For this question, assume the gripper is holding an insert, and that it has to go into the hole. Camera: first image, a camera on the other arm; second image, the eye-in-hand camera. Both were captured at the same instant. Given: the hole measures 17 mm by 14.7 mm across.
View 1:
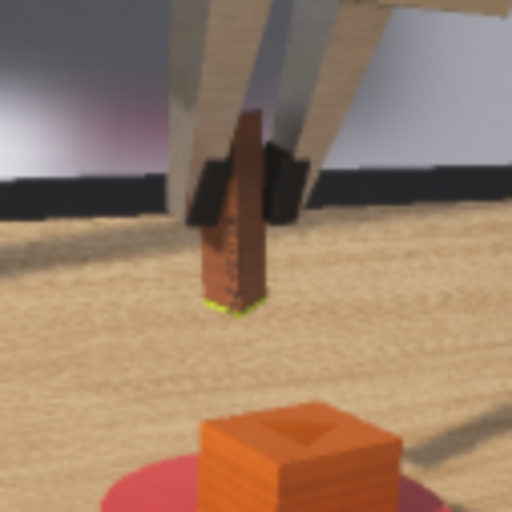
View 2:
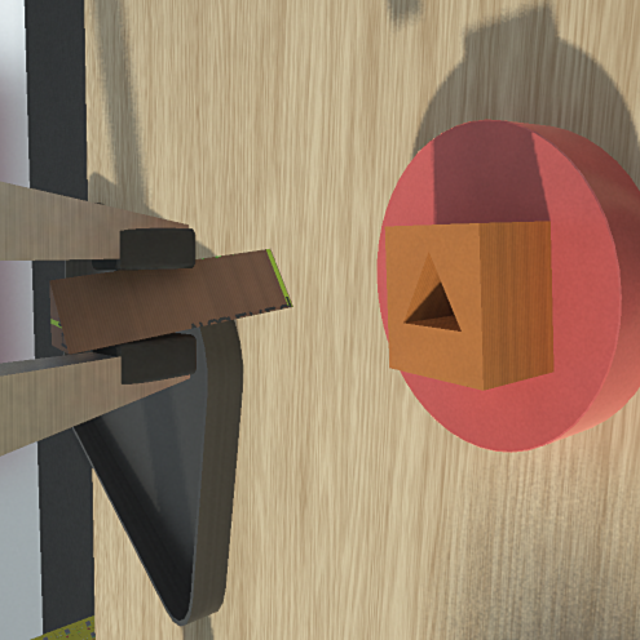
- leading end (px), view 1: (236, 307)
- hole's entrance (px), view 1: (300, 430)
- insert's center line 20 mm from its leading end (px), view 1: (233, 215)
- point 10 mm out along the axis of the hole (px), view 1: (303, 381)
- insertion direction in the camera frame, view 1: [-0.05, 0.99, 0.17]
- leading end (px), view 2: (275, 286)
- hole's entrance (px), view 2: (430, 302)
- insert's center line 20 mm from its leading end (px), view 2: (180, 303)
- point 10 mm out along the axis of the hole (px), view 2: (389, 307)
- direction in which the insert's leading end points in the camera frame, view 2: [0.77, -0.13, 0.62]
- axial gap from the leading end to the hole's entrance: 17.9 mm
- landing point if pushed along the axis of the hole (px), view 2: (346, 279)
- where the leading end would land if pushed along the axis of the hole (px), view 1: (233, 388)
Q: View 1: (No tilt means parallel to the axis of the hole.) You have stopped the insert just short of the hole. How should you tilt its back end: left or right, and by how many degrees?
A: Right, 4°
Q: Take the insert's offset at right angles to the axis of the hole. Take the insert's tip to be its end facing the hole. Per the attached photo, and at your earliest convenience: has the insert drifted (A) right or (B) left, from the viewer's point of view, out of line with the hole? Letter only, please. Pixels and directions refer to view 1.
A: B
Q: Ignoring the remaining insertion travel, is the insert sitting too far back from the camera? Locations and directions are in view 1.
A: Yes.
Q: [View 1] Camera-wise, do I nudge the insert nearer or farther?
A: nearer
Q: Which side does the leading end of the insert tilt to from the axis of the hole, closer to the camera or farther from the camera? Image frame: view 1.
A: farther
